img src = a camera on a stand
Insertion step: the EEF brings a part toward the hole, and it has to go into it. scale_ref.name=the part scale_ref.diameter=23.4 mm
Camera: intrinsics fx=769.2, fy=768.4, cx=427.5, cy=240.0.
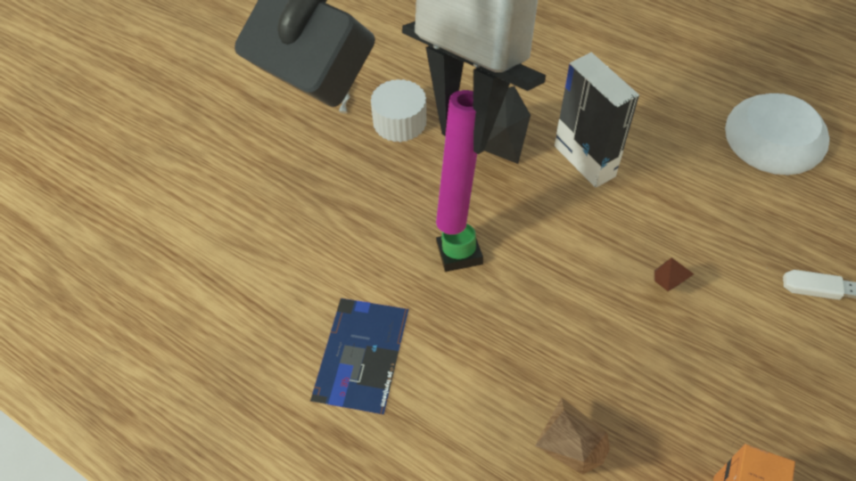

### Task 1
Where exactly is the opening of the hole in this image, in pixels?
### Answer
[458, 233]
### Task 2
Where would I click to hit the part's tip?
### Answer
[451, 223]
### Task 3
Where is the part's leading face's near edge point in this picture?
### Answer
[451, 234]
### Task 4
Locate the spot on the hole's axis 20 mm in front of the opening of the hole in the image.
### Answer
[457, 215]
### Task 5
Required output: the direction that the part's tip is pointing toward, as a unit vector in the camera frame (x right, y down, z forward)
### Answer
[-0.07, 0.67, 0.74]
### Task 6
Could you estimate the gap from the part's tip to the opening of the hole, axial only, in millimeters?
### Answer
14.3 mm
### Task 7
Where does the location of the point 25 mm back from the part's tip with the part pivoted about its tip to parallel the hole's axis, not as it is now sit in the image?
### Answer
[449, 198]
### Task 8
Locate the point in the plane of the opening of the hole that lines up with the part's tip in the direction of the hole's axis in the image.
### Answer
[451, 236]
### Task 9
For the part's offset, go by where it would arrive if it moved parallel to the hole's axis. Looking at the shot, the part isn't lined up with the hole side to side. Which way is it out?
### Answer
Left
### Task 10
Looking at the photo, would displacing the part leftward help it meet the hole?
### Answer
No
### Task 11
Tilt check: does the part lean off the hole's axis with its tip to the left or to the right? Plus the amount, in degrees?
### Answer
left, 7 degrees
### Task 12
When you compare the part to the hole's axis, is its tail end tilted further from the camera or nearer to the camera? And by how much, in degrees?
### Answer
nearer, 3 degrees
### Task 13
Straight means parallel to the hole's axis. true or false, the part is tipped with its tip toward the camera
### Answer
false
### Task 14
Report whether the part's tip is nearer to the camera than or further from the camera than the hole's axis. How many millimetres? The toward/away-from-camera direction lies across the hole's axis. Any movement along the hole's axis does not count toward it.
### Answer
nearer, 2.5 mm
